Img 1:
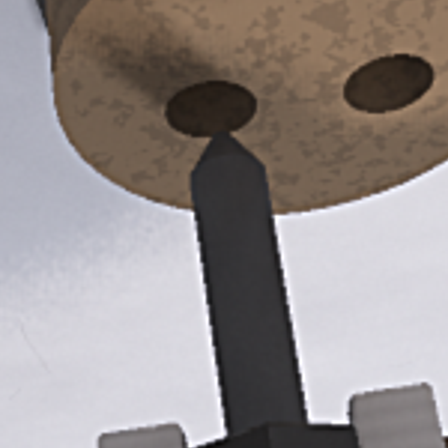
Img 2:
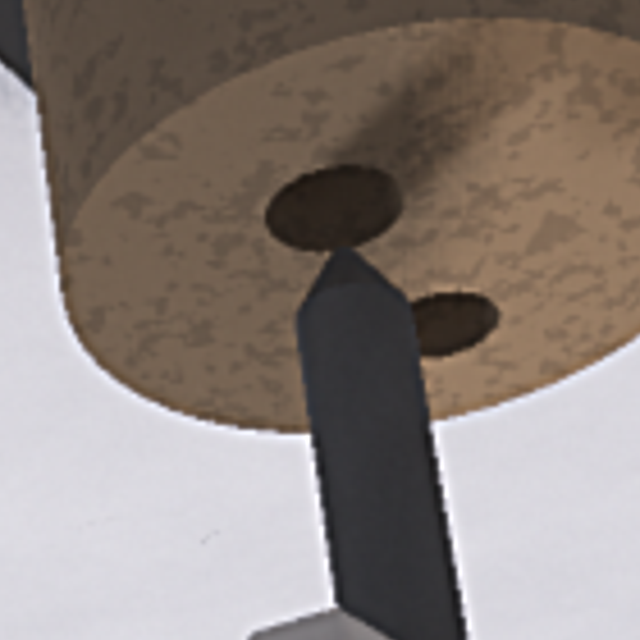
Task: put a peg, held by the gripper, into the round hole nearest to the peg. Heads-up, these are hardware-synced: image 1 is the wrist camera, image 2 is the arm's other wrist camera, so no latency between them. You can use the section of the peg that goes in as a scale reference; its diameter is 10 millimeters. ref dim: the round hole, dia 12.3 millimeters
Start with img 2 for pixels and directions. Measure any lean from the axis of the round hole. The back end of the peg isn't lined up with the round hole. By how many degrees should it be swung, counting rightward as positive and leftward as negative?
+2°

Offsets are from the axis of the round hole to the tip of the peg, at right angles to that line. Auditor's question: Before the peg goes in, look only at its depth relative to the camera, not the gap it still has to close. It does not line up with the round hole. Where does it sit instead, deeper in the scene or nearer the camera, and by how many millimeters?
Deeper in the scene, 0.9 mm

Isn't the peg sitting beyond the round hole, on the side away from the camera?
Yes

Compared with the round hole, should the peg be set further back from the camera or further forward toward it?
Further forward
